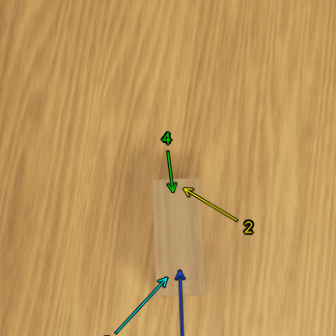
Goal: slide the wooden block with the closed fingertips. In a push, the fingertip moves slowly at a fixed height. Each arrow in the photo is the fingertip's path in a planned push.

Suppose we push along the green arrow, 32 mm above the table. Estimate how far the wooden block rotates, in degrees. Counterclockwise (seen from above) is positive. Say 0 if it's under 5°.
0

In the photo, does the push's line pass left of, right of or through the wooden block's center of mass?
Through it

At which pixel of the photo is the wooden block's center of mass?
[178, 239]

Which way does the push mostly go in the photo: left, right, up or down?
down

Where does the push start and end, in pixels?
From [167, 151] to [172, 191]
